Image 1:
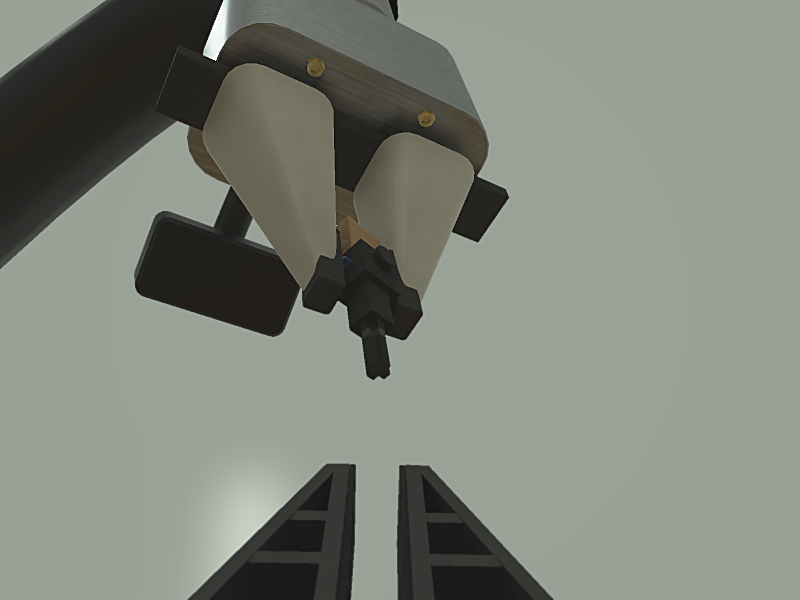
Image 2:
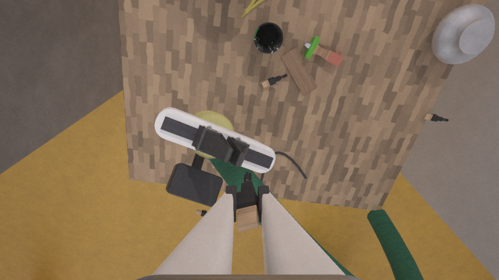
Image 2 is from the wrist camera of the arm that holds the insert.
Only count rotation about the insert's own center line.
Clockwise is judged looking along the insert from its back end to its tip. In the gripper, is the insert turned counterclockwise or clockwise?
Counterclockwise

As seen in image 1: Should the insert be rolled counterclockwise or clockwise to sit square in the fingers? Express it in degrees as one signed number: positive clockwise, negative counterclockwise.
-17

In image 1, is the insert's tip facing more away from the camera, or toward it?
Toward

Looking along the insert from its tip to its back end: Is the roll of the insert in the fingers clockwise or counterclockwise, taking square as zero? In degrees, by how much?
Clockwise, 17°
